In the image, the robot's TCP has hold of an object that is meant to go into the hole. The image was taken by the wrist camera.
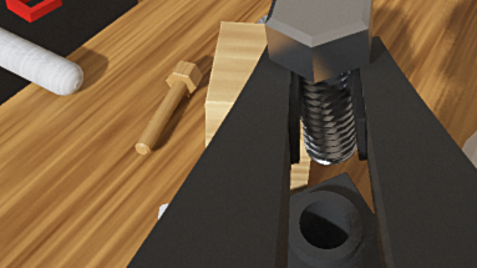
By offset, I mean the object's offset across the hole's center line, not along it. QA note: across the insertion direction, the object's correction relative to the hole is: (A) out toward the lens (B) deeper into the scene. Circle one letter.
B
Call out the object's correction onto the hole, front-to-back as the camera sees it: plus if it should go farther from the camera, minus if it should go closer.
+4.3 mm
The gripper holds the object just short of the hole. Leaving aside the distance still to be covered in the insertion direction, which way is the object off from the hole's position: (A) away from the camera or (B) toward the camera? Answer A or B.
B
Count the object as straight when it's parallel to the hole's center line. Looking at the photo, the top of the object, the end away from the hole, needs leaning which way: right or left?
right
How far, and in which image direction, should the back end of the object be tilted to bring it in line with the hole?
8.9° to the right
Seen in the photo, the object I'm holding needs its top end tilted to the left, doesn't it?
No
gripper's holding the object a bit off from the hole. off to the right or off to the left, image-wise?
to the left
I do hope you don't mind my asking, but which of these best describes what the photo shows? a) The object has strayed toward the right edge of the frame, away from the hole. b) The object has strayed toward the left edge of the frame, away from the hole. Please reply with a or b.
b
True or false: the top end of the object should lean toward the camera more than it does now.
False
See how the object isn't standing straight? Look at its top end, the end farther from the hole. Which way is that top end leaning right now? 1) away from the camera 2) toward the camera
2
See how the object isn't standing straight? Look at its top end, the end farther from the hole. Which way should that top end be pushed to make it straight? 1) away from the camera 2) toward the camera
1
